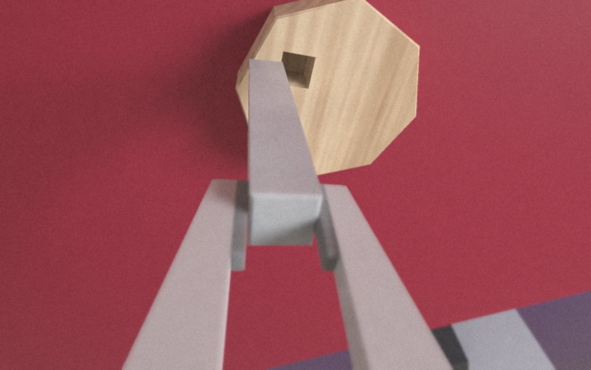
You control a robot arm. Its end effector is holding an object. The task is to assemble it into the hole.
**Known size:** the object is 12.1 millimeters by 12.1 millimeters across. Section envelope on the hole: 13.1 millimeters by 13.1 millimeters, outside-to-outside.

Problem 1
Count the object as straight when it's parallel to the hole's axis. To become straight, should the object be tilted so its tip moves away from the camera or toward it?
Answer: It should be tilted so its tip moves toward the camera.
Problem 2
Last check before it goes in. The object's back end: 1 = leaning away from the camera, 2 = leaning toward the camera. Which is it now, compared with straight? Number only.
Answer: 2
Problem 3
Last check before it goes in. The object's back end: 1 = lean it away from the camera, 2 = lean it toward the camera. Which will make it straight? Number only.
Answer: 1
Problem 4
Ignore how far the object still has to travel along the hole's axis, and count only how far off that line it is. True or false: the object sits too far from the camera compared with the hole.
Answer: False
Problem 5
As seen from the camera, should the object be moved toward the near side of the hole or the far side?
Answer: far
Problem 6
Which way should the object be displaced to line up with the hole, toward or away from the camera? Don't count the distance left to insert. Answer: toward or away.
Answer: away
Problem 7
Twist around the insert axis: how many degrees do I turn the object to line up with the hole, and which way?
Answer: 4°, clockwise
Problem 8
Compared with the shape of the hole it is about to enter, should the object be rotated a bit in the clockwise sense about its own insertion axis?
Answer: Yes
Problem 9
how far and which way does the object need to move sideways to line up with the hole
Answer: 12 mm right
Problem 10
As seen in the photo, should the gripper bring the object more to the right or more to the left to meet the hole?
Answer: It should bring it more to the right.
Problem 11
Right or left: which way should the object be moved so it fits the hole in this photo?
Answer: right
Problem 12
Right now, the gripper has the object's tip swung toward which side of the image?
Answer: Left
